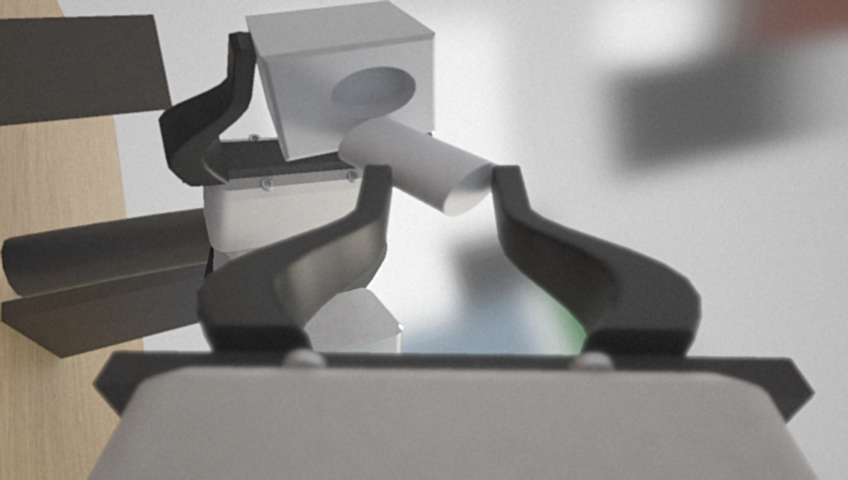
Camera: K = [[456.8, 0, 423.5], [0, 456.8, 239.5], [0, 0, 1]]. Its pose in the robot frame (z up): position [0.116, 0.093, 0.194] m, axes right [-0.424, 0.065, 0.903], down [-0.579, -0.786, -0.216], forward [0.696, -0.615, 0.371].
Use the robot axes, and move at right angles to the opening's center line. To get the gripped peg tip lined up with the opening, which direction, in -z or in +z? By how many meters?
+z, 0.0032 m

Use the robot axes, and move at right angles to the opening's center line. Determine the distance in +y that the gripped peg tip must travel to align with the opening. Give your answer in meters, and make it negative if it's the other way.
0.0107

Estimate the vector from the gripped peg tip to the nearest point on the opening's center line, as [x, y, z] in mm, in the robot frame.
[-0.2, 10.7, 3.2]

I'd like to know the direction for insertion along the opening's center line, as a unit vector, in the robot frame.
[1.00, 0.00, 0.05]

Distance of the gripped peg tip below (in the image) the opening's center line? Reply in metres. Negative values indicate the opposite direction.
0.0104

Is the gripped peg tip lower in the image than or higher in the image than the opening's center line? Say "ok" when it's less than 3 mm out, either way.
Lower

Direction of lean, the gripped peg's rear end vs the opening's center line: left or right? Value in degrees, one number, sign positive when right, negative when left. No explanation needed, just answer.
24

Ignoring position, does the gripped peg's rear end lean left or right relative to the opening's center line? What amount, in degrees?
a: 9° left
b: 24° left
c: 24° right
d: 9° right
c

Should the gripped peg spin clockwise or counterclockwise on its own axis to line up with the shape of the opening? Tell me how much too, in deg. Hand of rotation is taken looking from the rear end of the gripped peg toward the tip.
0°

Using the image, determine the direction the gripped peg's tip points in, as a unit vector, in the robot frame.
[0.93, -0.04, -0.36]

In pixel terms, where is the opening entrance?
x=374, y=93

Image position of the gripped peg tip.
x=368, y=139

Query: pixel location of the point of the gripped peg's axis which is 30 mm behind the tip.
x=454, y=180

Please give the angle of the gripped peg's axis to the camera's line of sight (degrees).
46°

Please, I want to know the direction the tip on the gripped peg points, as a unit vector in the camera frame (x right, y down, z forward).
[-0.73, -0.43, 0.54]

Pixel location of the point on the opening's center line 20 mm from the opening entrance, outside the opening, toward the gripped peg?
x=400, y=124

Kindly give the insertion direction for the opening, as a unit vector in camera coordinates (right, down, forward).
[-0.38, -0.59, 0.71]

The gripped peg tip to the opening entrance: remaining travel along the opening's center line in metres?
0.0044 m

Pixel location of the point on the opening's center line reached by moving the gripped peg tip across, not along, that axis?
x=379, y=99

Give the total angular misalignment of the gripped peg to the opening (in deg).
24°
